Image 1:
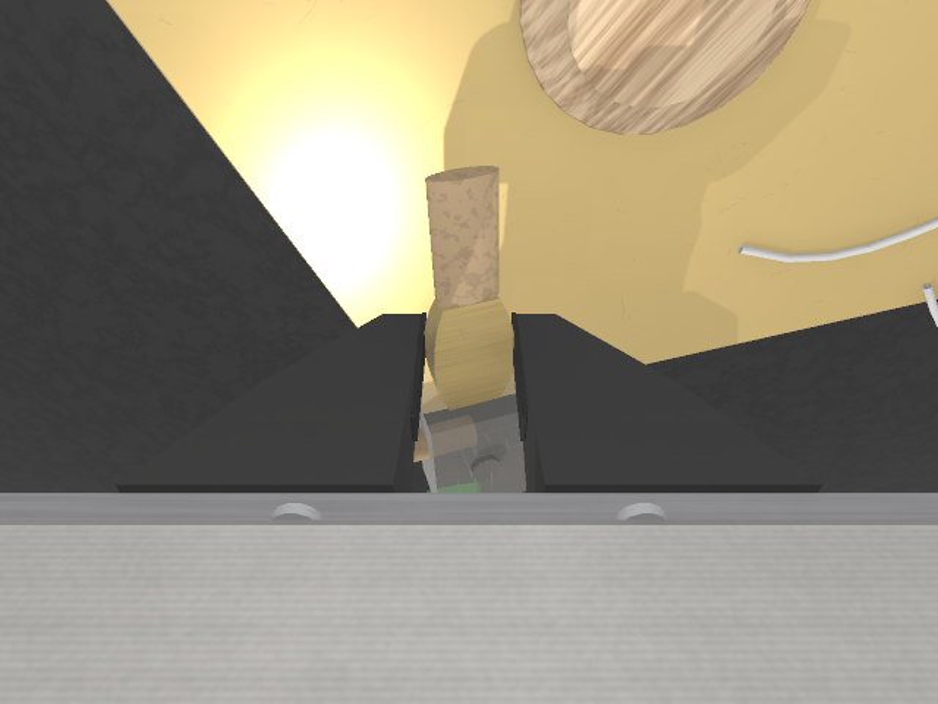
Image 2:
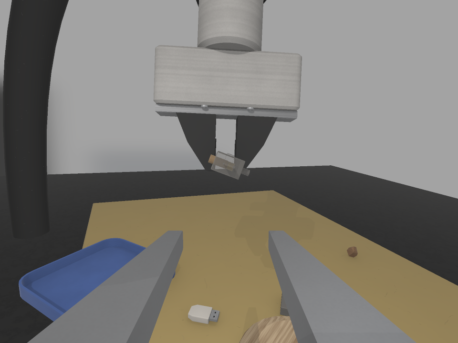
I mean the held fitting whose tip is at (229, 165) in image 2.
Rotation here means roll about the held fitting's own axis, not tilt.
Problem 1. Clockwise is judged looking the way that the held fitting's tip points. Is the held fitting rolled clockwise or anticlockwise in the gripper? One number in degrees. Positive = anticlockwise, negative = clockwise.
19

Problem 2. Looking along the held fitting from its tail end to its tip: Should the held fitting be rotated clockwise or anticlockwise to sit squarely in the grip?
Clockwise

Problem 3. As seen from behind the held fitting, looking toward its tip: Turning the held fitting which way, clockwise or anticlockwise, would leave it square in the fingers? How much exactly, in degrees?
19° clockwise

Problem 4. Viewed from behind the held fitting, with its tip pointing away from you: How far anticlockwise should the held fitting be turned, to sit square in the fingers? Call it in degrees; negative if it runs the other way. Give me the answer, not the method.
-19

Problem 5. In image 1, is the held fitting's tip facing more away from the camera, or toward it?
Away
